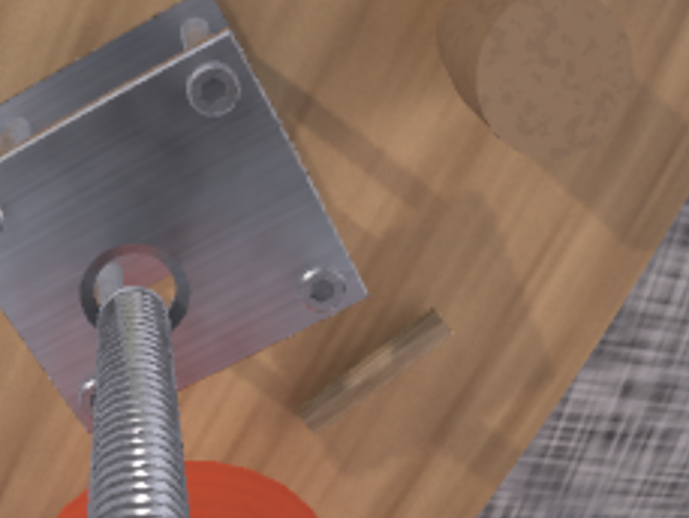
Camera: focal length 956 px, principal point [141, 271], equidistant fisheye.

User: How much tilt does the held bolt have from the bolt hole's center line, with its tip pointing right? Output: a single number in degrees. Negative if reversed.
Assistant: -0.9
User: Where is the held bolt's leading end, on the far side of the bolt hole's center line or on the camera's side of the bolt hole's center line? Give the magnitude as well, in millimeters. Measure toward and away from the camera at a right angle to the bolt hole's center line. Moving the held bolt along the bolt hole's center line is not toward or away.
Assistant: Far side, 2.7 mm
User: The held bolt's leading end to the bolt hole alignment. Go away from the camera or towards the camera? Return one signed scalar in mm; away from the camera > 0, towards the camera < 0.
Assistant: -2.7
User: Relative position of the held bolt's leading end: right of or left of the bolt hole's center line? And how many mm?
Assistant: Left, 0.1 mm
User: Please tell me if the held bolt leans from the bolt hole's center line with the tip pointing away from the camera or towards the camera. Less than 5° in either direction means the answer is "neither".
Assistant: neither
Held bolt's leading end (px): [134, 316]
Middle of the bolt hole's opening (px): [135, 295]
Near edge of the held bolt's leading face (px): [134, 284]
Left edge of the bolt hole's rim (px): [94, 294]
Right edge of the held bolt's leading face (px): [168, 317]
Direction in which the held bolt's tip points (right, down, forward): [-0.02, -0.38, 0.93]
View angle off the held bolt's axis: 24.9°
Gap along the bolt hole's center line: 1.3 mm
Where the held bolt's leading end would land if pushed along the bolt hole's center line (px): [134, 312]
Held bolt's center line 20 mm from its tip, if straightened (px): [132, 392]
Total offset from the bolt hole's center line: 2.7 mm
